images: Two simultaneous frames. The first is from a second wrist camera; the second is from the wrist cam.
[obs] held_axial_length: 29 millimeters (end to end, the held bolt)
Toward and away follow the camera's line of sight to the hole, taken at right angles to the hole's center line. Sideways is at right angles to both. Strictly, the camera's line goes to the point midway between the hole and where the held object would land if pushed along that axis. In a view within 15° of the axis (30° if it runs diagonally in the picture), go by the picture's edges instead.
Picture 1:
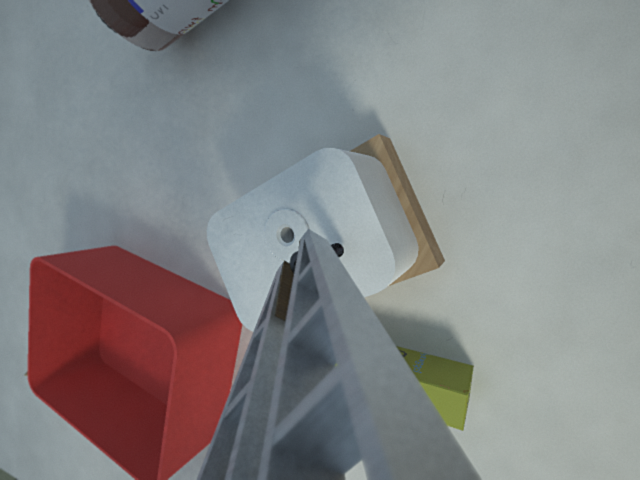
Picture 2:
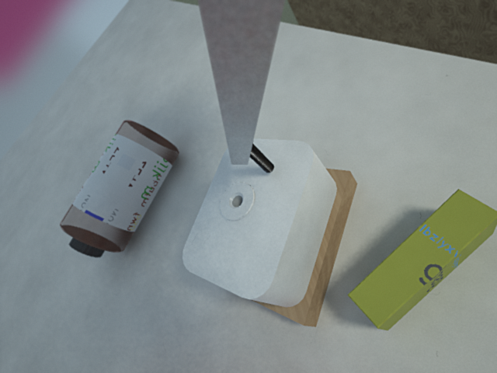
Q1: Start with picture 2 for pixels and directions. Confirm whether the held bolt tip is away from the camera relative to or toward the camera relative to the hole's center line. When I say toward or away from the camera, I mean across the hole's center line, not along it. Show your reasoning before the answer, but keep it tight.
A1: Picture 2: tip at [269, 168], hole at [236, 200]
Picture 1: tip at [337, 250], hole at [285, 235]
Let g be the gap along the axis, d the offset away from picture 2's camera, and s the offset downward in picture 2
s ≈ -24.8 mm
In picture 2 it looks -5.3 mm out along the axis: 0.67 g + 0.74 d + 0.09 s = -5.3
In picture 1 it looks 10.1 mm across the axis (down is positive): -0.98 d - 0.19 s = 10.1
Solving: g = 1.5 mm, d = -5.5 mm
Final answer: toward
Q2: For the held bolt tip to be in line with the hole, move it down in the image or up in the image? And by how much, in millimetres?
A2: down, 24.8 mm
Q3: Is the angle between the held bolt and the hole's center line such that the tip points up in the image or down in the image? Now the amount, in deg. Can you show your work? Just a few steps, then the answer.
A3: Tip at [269, 168]
10 mm back along its center line: [260, 159]
If it were straight, that would be at [260, 159]
The difference has a component of 0.0 px down in the image
At about 1.99 px/mm, that's 0.0 / 1.99 = 0.0 mm
Its tail end leans asin(0.0 / 10) = 0° that way
Final answer: 0°
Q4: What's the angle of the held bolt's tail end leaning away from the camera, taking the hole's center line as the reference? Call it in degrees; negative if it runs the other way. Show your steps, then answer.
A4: If it were straight, the held bolt would be seen about 41° from end-on
It's seen about 40° from end-on
Its tail end leans 41 - 40 = 1° toward the camera, so its tip points away from the camera
Final answer: -1
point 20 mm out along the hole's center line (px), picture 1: [257, 241]
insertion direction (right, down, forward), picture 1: [0.45, -0.13, 0.88]
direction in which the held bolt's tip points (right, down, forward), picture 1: [0.45, -0.14, 0.88]
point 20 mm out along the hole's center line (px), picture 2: [213, 185]
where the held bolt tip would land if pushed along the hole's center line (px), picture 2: [270, 169]
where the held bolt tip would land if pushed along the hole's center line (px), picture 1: [339, 249]
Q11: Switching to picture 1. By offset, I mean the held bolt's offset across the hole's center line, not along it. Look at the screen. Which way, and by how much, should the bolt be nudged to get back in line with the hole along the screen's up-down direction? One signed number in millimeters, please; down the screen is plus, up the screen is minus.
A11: -11.6 mm
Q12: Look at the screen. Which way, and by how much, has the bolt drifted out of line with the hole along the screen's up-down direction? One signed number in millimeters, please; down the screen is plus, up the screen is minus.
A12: +11.6 mm
